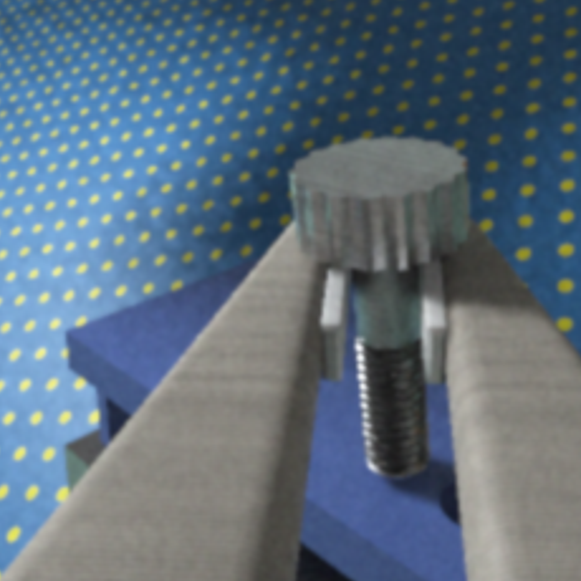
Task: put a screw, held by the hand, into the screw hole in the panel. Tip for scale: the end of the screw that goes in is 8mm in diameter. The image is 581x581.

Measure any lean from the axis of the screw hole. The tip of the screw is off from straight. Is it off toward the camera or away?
away
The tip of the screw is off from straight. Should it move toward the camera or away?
toward
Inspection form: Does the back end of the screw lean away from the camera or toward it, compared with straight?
The back end leans 2.8° toward the camera.
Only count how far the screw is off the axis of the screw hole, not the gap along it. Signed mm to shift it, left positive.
-9 mm
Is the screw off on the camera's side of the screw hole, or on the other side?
the other side
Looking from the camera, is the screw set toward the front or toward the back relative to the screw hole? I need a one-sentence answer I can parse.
It is set toward the back.
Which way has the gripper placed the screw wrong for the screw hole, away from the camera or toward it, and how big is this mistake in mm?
Away from the camera, 5 mm.
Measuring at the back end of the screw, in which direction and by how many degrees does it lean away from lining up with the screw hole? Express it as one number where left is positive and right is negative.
+4.2°
